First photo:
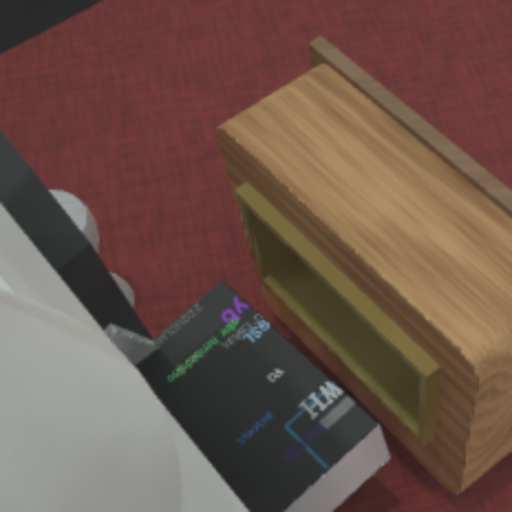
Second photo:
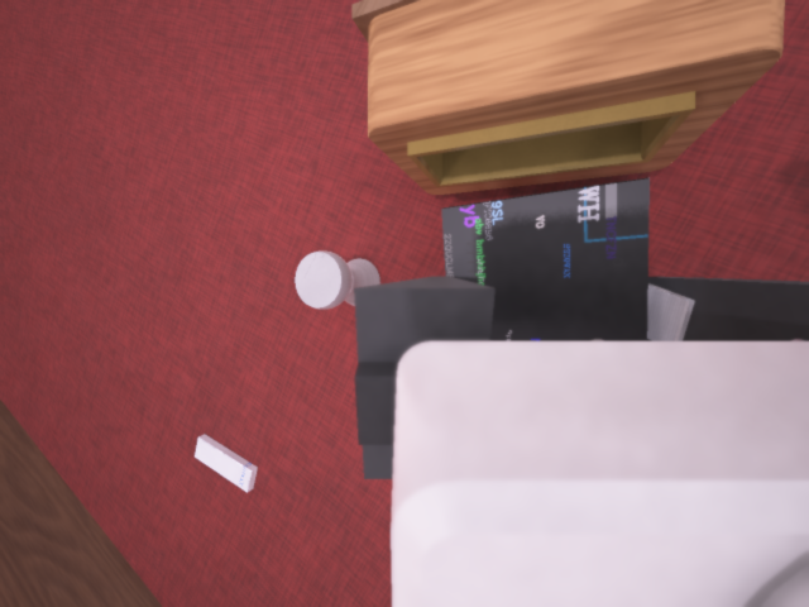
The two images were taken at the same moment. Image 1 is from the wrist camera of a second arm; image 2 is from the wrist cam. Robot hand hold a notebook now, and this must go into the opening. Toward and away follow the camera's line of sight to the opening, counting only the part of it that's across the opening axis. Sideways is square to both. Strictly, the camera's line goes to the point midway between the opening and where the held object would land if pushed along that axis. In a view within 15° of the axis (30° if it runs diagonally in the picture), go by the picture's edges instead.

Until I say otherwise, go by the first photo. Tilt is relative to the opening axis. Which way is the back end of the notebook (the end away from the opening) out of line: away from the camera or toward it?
Away from the camera

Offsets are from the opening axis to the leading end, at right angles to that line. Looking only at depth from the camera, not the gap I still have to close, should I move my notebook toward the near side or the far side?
Toward the near side.

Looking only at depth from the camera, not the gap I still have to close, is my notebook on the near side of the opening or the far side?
It's on the far side.

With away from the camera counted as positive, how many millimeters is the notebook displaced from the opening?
7.6 mm

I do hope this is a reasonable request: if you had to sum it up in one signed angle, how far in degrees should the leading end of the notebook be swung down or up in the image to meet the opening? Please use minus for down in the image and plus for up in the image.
-6°

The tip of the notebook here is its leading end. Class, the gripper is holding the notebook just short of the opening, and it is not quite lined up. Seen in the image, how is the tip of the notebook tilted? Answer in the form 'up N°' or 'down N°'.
up 6°

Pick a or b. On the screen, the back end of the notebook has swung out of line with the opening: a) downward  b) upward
a

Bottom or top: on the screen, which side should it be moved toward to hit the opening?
top

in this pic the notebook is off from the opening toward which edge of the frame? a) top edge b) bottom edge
b

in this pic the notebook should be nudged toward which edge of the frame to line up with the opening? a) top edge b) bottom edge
a
